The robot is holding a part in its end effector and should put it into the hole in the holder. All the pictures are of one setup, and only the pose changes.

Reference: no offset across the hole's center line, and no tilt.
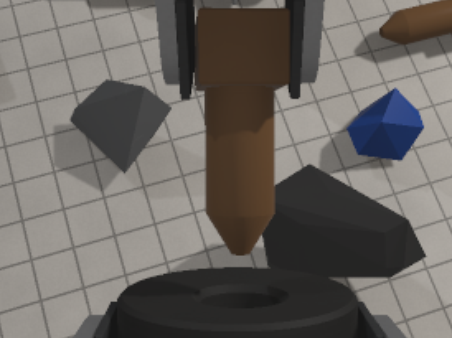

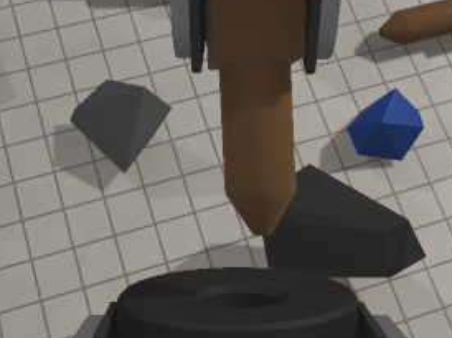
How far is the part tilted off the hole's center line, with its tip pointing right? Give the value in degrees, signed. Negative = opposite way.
2
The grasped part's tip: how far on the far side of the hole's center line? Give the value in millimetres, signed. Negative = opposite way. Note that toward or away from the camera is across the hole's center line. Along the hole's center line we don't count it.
-3.0
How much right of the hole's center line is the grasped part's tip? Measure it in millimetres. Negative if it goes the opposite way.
4.3
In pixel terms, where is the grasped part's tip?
[262, 234]
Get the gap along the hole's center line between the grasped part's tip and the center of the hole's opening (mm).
13.0 mm

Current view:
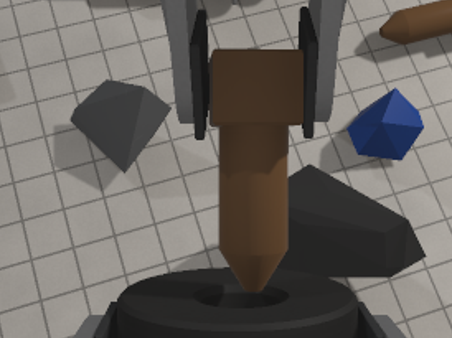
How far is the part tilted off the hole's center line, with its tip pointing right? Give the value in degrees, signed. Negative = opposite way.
0
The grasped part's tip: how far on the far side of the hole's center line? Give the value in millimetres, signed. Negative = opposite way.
0.2
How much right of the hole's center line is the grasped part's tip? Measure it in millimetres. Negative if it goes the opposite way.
2.5
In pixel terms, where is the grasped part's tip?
[253, 289]
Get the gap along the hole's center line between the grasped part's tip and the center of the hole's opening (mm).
1.2 mm

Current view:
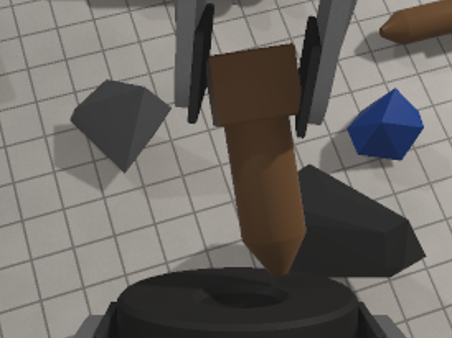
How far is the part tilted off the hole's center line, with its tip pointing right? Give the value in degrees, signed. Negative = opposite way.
8
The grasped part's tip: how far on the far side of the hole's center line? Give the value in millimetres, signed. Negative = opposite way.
8.3
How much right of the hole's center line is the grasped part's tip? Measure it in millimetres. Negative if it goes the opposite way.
8.1
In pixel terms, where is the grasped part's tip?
[279, 273]
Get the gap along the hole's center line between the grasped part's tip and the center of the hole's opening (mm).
2.7 mm

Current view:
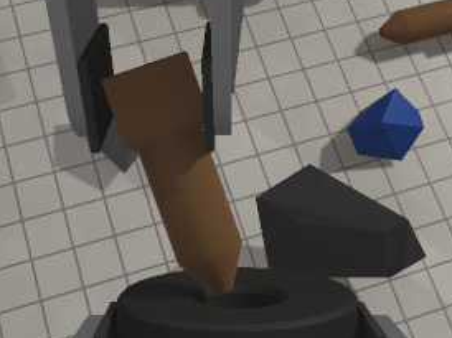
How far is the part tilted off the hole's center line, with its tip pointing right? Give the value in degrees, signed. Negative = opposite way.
19
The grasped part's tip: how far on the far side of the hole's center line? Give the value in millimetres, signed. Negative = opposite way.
0.3
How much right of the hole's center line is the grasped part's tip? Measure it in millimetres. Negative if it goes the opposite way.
-3.4
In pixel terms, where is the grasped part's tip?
[223, 291]
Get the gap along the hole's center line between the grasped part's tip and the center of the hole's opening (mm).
0.8 mm

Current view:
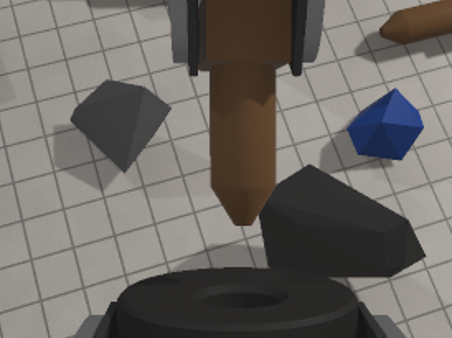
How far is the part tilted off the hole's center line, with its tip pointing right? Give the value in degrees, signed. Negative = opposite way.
0
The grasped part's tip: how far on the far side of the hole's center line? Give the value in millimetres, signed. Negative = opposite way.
6.7
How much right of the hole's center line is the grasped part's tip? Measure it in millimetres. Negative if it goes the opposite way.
0.6
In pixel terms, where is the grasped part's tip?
[243, 225]
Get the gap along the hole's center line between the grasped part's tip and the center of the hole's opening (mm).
13.5 mm

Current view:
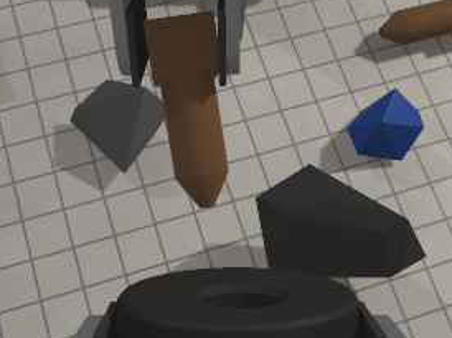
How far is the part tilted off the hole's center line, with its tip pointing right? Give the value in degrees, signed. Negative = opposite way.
9
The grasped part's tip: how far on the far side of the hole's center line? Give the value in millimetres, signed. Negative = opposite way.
33.1
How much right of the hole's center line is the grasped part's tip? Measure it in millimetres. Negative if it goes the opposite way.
-7.5
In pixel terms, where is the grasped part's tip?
[207, 207]
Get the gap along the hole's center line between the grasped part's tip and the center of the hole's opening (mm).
14.5 mm

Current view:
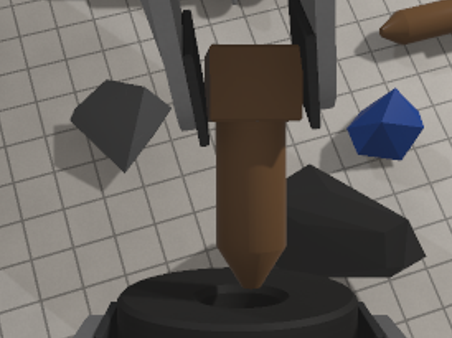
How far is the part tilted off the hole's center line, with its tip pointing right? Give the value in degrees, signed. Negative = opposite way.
0
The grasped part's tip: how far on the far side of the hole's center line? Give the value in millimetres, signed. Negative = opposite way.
-0.6
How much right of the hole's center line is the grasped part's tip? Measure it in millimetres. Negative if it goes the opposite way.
2.1
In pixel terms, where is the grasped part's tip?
[251, 286]
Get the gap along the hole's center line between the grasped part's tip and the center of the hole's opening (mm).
1.9 mm
